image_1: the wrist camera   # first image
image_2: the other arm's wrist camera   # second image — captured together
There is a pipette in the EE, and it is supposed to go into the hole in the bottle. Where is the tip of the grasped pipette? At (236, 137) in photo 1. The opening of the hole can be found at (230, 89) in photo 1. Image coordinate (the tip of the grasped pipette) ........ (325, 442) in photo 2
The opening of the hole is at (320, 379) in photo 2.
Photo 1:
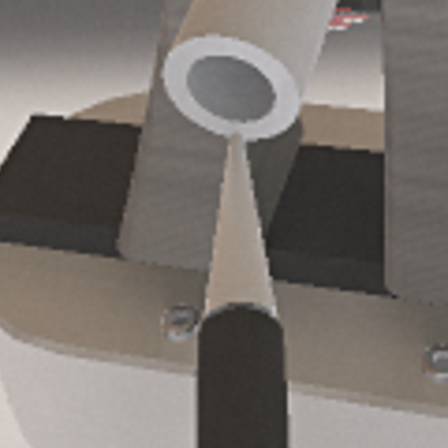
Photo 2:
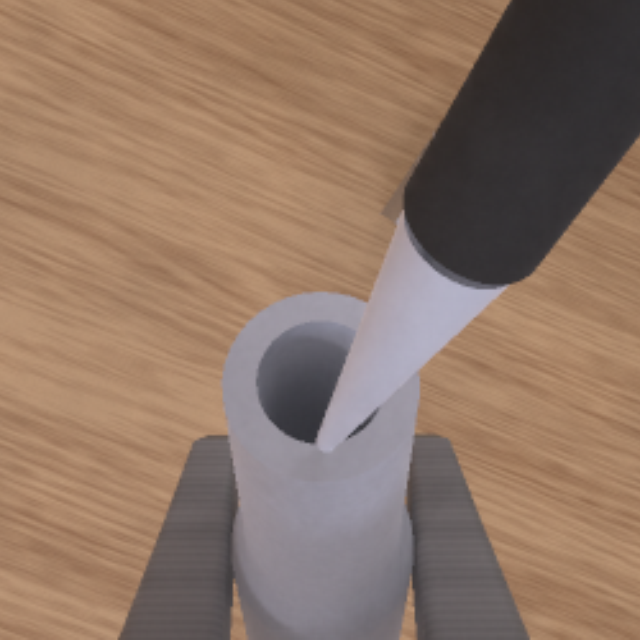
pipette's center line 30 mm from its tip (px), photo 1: (242, 398)
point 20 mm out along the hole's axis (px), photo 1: (164, 251)
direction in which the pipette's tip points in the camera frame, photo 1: [-0.03, -0.59, 0.80]
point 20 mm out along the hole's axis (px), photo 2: (319, 204)
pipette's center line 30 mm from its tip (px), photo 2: (528, 137)
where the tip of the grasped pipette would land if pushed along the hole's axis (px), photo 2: (325, 452)
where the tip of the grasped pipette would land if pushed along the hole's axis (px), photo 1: (240, 126)

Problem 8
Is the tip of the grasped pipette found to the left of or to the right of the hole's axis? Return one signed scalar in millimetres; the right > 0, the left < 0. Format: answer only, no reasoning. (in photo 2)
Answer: +0.3

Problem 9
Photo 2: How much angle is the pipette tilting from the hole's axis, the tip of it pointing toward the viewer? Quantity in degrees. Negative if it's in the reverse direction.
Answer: +2

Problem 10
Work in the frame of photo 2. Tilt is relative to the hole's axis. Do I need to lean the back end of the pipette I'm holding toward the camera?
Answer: Yes.

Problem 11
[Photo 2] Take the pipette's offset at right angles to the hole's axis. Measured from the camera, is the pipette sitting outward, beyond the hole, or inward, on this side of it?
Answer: Inward

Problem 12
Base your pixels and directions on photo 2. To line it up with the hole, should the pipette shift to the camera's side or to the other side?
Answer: the other side
